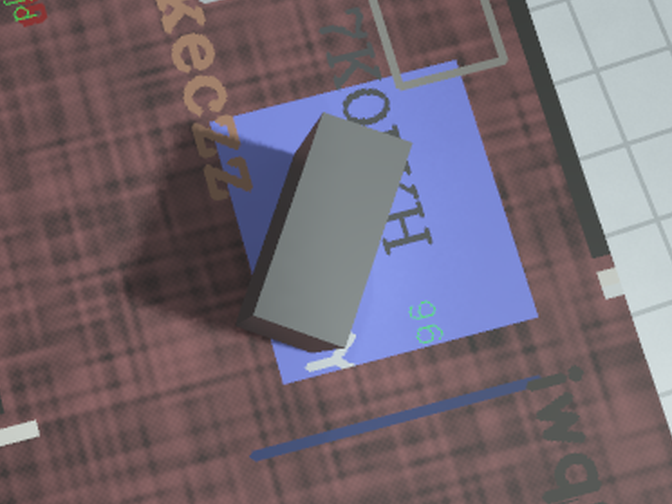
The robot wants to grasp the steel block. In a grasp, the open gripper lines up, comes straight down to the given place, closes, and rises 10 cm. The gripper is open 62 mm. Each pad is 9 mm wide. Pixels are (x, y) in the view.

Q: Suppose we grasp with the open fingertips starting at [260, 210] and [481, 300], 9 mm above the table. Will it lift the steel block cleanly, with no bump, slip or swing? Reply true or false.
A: true
